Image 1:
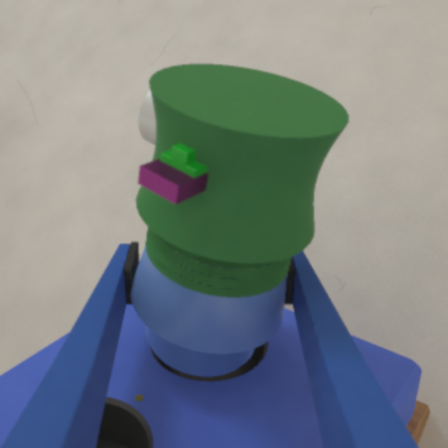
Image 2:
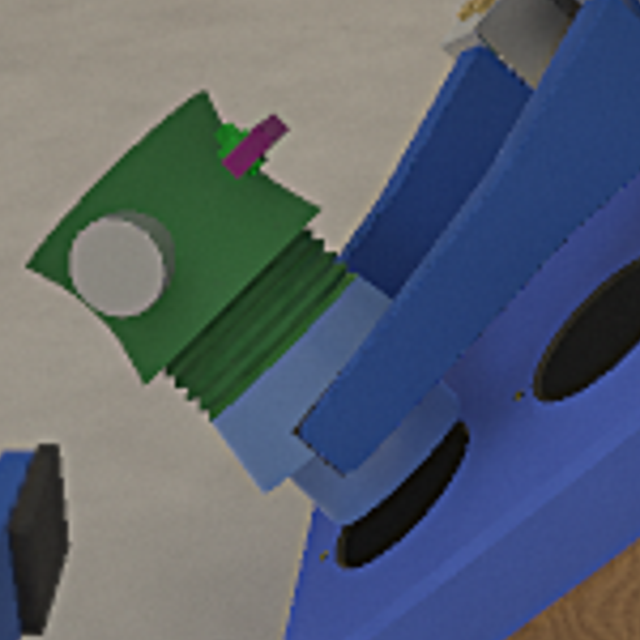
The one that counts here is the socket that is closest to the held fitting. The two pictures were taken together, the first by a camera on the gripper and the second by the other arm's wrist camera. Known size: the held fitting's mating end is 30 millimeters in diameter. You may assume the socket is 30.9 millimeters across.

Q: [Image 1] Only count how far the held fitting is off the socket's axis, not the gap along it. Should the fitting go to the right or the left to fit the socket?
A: It should go to the right.

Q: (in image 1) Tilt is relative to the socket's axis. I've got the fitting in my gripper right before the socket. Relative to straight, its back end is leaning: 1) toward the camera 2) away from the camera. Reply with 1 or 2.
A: 1

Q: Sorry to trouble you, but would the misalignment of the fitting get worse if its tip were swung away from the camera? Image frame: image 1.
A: Yes

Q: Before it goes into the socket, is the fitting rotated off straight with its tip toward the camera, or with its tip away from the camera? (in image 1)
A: It's rotated with its tip away from the camera.

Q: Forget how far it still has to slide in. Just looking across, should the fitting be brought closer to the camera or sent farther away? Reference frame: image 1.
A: farther away

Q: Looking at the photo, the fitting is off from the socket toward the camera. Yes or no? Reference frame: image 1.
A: Yes

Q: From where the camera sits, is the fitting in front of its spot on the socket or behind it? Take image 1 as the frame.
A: in front

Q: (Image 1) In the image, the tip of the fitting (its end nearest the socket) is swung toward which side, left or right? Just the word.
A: left

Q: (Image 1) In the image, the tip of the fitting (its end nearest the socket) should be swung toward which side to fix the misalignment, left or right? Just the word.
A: right
